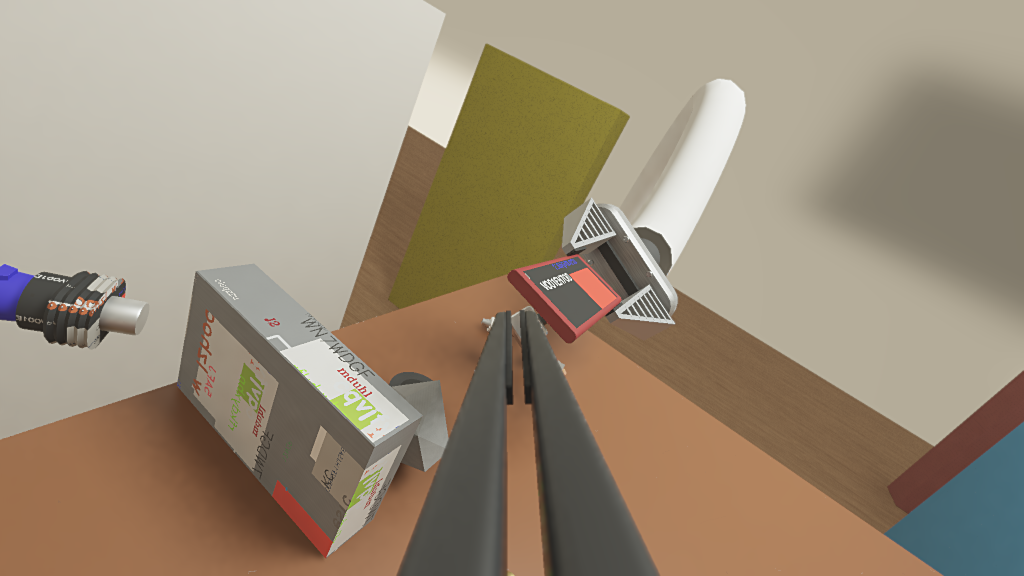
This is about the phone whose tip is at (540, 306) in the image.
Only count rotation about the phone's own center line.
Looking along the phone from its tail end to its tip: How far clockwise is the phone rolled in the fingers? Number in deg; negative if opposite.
12
